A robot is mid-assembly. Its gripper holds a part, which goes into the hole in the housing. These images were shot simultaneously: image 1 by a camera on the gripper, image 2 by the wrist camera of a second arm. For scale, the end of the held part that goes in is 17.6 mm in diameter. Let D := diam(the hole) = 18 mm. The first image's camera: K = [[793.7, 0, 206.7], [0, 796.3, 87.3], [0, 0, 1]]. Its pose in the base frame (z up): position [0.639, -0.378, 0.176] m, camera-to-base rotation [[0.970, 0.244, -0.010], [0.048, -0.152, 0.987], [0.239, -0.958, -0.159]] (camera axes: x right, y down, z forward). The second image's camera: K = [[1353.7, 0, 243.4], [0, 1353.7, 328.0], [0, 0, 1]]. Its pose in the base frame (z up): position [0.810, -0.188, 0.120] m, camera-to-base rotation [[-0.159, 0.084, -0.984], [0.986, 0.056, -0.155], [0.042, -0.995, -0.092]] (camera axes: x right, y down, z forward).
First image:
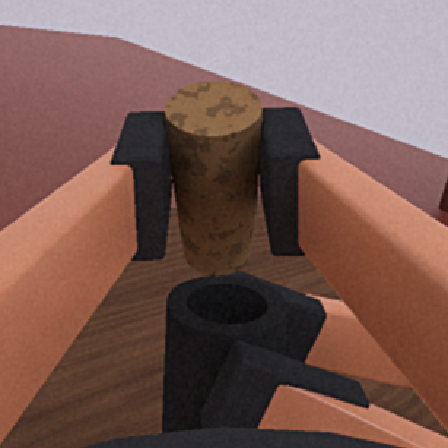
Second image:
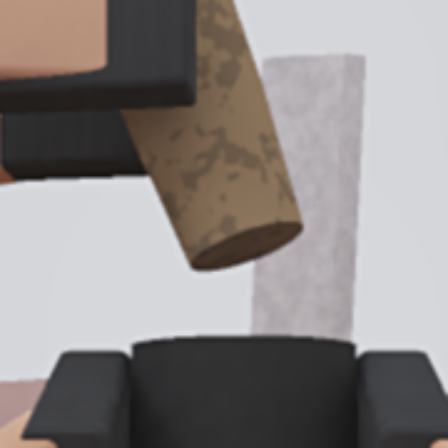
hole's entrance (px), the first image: (227, 302)
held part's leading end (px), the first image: (217, 250)
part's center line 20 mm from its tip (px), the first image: (215, 178)
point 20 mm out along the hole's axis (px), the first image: (231, 217)
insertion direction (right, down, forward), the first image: [-0.04, 0.97, 0.23]
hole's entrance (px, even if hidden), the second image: (243, 346)
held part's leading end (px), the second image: (246, 247)
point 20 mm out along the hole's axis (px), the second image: (243, 179)
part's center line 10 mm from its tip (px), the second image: (219, 173)
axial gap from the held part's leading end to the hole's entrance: 12.3 mm
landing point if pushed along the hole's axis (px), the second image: (246, 348)
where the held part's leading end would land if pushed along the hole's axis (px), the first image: (215, 302)
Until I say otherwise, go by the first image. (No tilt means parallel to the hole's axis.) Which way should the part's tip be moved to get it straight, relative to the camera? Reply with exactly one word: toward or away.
toward
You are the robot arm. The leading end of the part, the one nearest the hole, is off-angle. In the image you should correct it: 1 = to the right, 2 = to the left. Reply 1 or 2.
2
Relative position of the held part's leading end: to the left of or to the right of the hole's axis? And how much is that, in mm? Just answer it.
left, 2.6 mm
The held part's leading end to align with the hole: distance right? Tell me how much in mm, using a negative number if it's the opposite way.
2.6
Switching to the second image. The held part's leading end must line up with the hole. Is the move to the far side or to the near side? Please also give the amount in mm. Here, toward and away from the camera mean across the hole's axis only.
near side, 2.6 mm
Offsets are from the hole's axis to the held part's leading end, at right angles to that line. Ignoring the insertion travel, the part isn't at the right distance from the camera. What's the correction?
Bring it closer to the camera.
